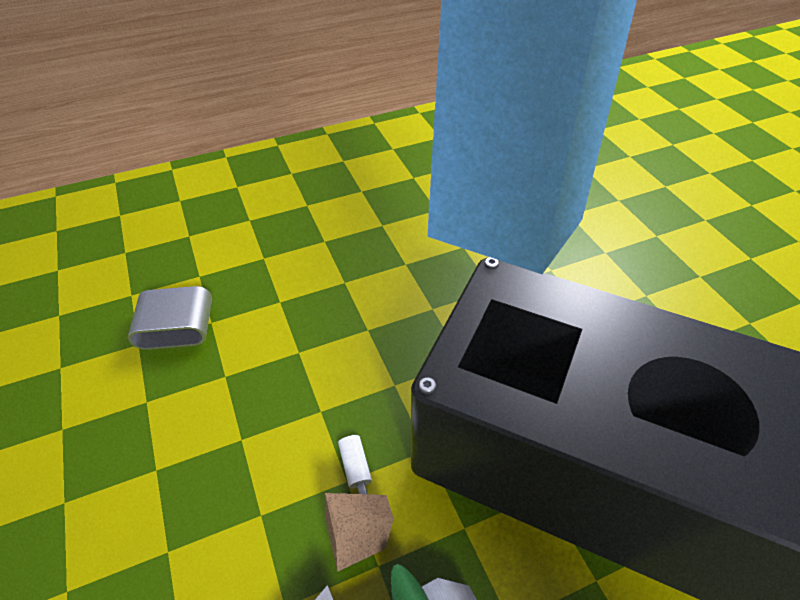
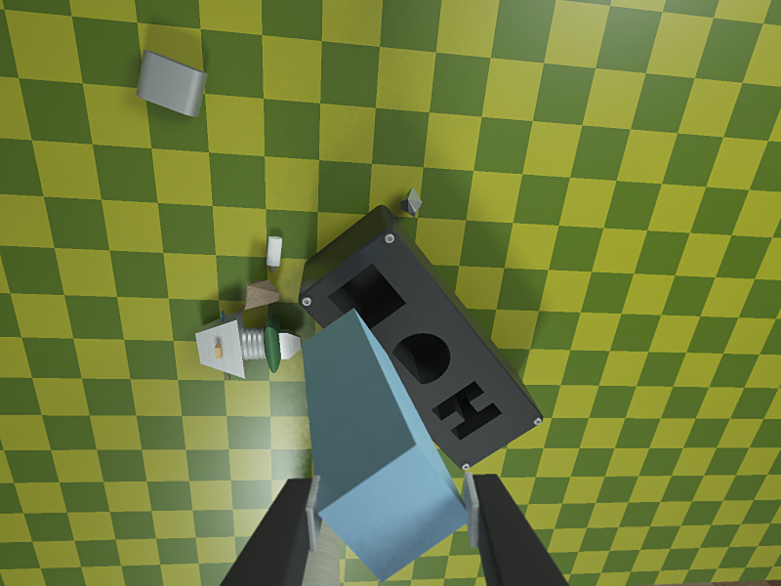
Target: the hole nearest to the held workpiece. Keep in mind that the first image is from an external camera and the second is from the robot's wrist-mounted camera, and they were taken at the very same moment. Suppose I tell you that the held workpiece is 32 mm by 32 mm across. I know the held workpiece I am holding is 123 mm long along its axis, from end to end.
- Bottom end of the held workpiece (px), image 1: x=507, y=228
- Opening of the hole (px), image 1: x=521, y=347
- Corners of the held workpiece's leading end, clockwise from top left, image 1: x=427, y=236, x=478, y=190, x=582, y=219, x=542, y=274
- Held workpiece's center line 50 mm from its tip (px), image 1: x=538, y=29
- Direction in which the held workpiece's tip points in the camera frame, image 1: [-0.03, 0.79, 0.62]
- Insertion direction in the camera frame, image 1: [0.01, 0.66, 0.75]
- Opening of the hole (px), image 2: x=367, y=300
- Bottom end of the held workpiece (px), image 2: x=345, y=349
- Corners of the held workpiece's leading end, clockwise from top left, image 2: x=301, y=343, x=353, y=307, x=387, y=354, x=337, y=389
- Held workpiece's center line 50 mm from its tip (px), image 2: x=359, y=394
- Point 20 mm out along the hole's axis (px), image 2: x=369, y=314
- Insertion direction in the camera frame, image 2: [-0.10, -0.41, 0.90]
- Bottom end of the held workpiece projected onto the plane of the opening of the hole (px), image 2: x=344, y=299
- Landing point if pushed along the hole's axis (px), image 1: x=484, y=360
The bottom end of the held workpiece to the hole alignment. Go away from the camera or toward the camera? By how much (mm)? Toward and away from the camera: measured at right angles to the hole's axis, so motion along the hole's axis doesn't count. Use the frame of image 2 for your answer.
Away, 2.0 mm
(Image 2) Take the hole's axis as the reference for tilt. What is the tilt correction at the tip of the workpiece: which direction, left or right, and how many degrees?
Right, 7°
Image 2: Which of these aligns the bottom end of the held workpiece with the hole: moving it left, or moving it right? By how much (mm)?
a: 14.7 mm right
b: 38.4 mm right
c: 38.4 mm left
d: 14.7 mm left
a
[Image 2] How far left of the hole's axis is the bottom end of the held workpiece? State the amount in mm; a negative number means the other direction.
+14.7
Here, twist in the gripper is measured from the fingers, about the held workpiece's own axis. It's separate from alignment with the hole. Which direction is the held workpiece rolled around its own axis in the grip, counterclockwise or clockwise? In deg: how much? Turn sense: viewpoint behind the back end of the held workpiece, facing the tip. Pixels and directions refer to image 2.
Counterclockwise, 31°
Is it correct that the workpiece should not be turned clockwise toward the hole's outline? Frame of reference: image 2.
Yes
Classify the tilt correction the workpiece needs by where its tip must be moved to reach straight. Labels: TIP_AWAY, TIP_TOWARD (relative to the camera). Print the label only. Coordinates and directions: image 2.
TIP_TOWARD
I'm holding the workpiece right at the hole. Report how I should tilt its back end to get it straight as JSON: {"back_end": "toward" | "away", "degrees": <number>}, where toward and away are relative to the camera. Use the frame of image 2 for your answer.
{"back_end": "away", "degrees": 8}
